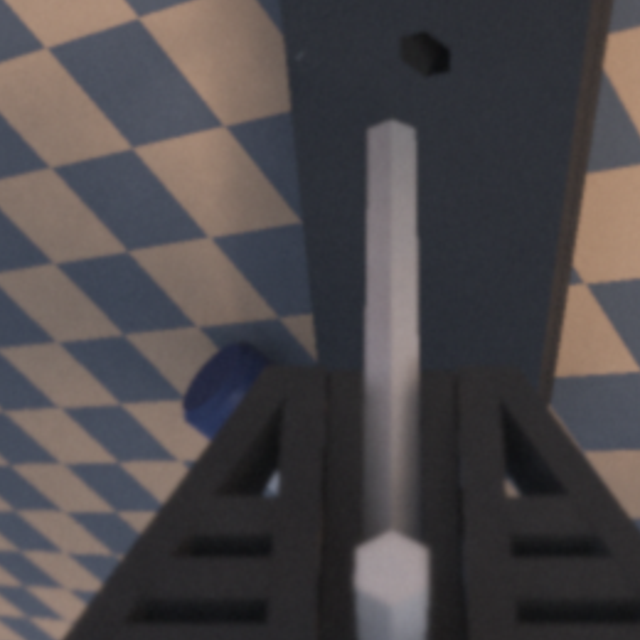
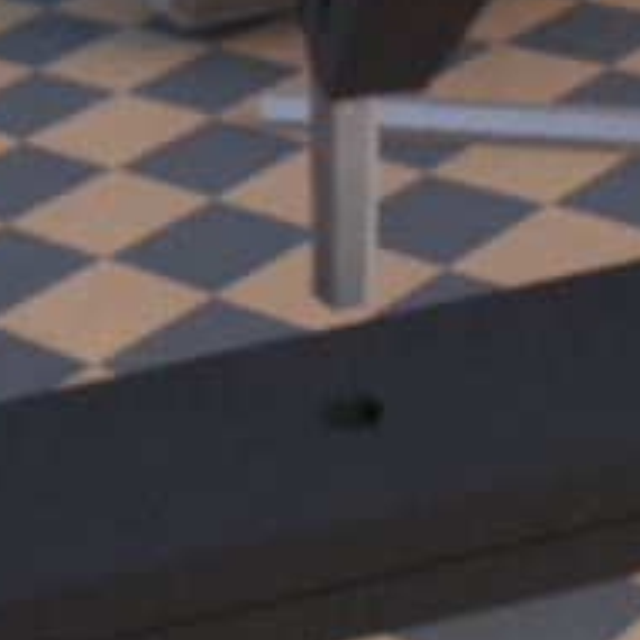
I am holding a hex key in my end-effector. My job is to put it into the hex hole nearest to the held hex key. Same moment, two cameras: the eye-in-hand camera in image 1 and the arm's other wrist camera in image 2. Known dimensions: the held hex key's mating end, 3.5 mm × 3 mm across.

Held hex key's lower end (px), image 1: [391, 136]
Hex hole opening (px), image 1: [425, 54]
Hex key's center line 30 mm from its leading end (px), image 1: [391, 560]
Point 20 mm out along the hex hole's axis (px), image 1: [311, 273]
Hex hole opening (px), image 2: [351, 413]
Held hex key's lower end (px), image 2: [343, 291]
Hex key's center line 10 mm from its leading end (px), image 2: [344, 148]
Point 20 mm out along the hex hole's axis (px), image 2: [322, 63]
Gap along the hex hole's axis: 7.8 mm
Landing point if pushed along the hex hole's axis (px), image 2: [353, 417]
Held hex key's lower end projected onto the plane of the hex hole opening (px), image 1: [432, 56]
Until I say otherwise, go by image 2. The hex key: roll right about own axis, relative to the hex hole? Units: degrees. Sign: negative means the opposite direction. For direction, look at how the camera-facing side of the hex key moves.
-1
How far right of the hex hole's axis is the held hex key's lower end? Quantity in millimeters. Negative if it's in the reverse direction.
+0.1
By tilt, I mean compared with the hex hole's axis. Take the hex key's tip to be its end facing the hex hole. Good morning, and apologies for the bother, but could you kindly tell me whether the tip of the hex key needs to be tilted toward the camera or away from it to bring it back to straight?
Toward
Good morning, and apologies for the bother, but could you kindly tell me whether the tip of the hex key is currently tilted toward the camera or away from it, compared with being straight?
Away
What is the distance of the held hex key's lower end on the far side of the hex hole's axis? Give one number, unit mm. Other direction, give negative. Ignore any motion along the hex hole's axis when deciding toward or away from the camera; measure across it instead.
-0.5
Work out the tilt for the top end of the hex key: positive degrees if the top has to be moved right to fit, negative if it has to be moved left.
-4°
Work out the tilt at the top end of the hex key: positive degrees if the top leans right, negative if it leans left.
+4°
